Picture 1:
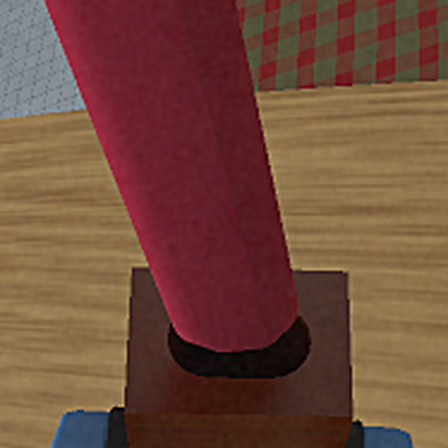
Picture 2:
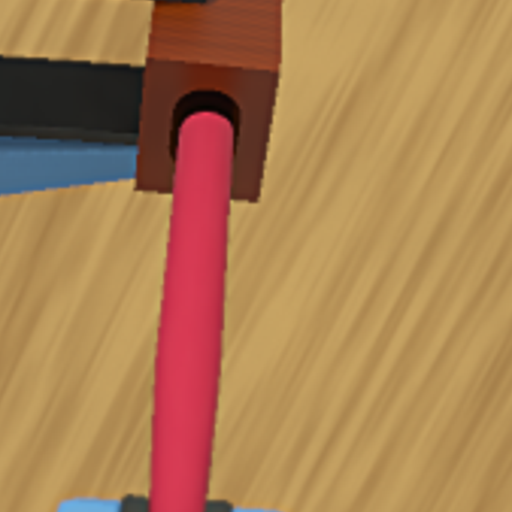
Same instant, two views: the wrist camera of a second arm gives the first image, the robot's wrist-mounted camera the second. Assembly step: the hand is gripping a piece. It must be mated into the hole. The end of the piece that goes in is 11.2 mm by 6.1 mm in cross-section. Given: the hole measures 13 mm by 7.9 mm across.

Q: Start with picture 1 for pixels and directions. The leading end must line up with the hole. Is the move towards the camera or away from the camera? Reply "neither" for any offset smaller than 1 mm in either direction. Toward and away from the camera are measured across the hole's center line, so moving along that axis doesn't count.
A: neither

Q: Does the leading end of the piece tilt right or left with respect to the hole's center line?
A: right

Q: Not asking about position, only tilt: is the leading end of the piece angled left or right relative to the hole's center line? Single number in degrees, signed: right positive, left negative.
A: 10

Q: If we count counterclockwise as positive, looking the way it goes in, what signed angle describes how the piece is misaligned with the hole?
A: 2°

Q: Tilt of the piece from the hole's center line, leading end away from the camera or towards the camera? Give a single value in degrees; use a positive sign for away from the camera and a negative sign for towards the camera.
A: 1
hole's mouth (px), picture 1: (239, 339)
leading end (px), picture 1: (241, 332)
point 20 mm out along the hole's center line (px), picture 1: (247, 213)
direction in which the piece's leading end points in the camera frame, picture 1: [0.10, 0.35, 0.93]
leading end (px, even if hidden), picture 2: (206, 138)
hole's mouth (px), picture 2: (204, 132)
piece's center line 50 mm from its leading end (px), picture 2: (184, 412)
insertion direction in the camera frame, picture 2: [0.02, -0.82, 0.57]
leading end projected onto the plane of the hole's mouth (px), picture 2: (206, 134)
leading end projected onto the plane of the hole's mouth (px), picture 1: (241, 336)
